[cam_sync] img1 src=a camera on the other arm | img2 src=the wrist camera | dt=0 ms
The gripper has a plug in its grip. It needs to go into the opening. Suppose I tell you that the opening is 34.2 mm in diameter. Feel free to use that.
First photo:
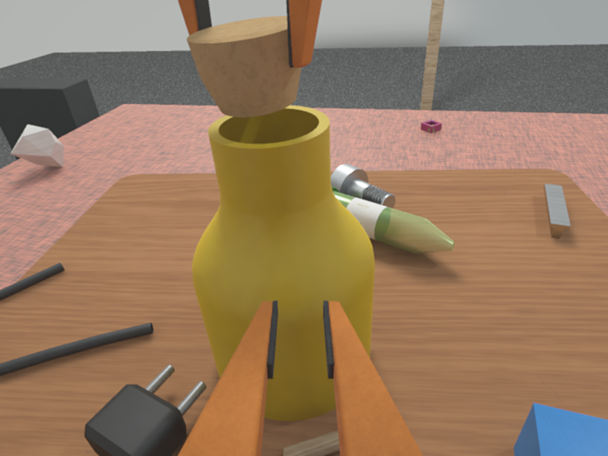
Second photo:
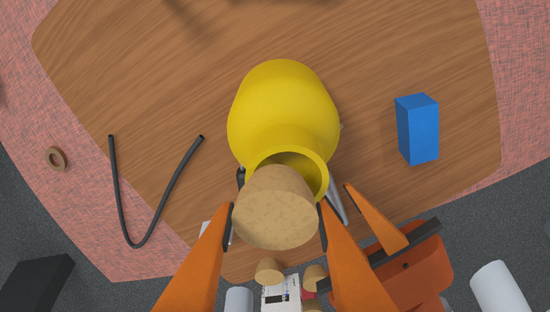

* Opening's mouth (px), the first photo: (268, 124)
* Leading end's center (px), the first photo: (258, 102)
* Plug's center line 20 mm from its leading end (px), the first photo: (245, 38)
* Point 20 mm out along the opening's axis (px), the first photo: (262, 61)
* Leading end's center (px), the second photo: (276, 187)
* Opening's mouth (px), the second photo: (287, 182)
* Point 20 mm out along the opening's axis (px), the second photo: (289, 209)
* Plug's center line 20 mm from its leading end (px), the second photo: (275, 218)
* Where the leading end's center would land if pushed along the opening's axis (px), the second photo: (276, 179)
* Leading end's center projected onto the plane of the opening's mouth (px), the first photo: (260, 120)
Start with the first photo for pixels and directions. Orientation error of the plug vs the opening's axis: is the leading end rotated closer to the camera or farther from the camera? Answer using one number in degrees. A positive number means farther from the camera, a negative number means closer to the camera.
+1.2
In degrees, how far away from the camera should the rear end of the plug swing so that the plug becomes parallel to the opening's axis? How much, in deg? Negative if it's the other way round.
+1.2
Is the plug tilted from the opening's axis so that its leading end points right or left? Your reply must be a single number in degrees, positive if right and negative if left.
+4.1
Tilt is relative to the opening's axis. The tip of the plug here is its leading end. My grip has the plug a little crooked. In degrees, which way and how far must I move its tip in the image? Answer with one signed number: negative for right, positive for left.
4.1°
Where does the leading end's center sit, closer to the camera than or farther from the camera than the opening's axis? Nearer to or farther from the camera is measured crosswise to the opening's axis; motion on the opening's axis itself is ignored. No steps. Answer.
Farther
